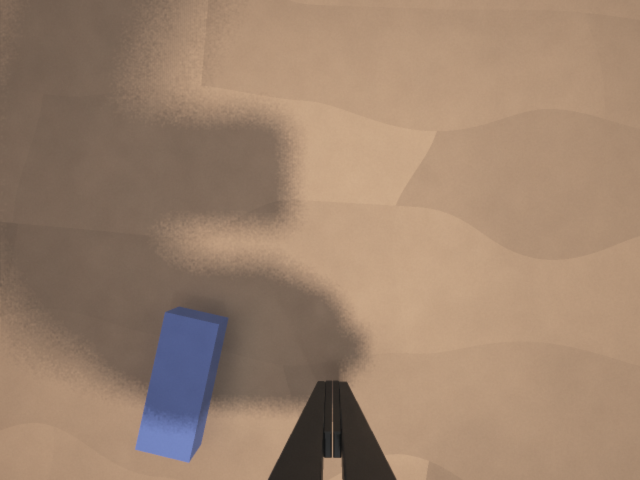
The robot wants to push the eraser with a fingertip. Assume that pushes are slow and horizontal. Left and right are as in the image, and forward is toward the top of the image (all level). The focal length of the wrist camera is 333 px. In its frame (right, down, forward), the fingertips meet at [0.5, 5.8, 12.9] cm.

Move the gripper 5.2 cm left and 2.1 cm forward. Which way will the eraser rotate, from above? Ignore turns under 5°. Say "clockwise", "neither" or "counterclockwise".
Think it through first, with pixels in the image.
The push goes from [332, 389] to [199, 334].
In the image, it goes mostly left.
The center of mass is at [183, 380].
The push's line passes above the center of mass.
Pushing left, above the center of mass, turns it counterclockwise.
Answer: counterclockwise

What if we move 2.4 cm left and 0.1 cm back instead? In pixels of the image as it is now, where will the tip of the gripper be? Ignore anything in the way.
[271, 391]
